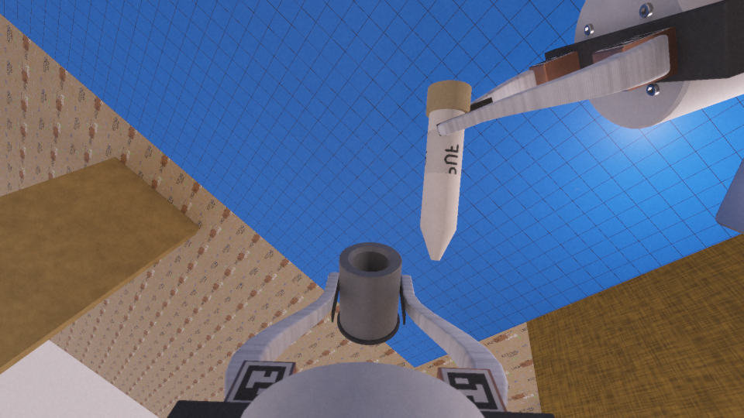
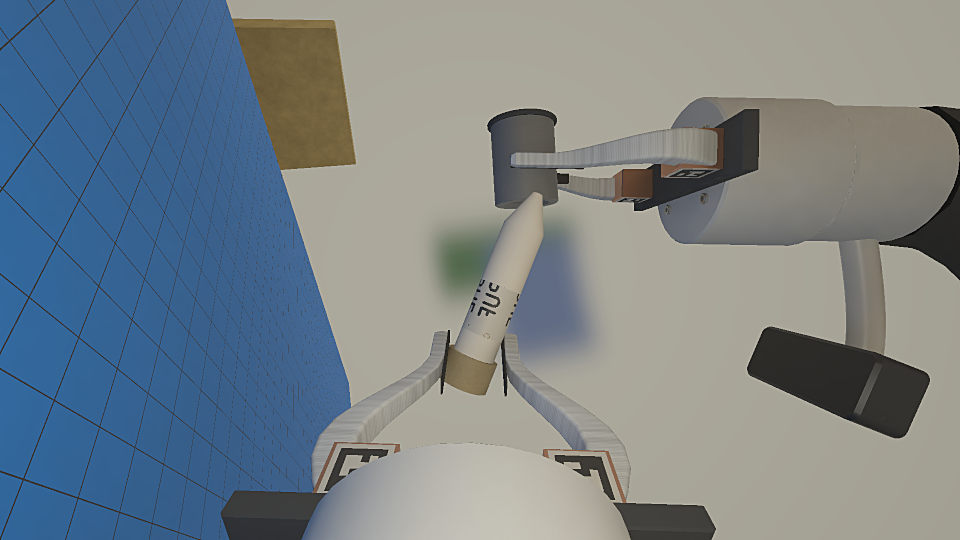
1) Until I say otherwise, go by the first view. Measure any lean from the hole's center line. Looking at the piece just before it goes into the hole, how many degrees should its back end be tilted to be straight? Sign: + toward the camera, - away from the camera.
+25.4°
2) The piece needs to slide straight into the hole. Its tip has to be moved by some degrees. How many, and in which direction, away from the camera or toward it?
25.4 degrees, away from the camera.
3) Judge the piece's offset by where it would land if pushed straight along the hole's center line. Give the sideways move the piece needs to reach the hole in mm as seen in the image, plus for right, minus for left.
-31 mm
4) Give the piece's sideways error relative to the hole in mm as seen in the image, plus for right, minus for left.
+31 mm
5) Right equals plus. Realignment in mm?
-31 mm
